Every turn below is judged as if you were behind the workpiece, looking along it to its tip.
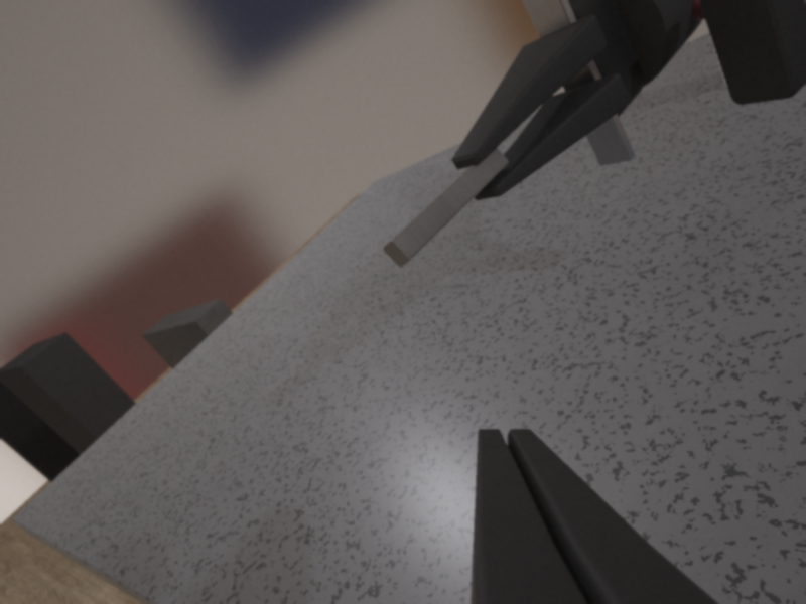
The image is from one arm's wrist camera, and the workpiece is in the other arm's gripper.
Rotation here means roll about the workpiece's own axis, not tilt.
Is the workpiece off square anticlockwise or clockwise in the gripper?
clockwise
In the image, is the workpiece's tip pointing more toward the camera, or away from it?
toward
